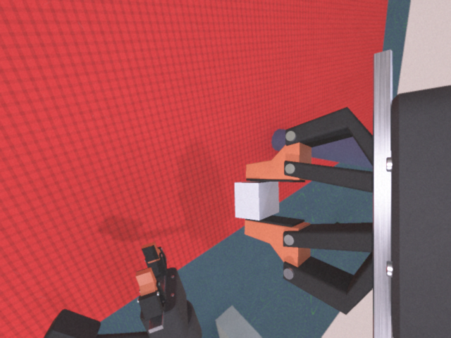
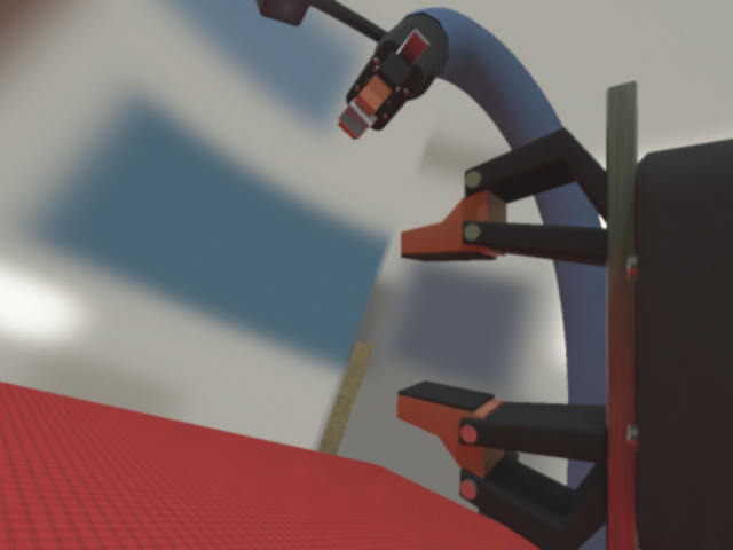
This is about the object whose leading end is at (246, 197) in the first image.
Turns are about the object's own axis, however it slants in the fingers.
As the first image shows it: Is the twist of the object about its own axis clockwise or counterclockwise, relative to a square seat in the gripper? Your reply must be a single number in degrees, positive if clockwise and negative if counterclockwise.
-3
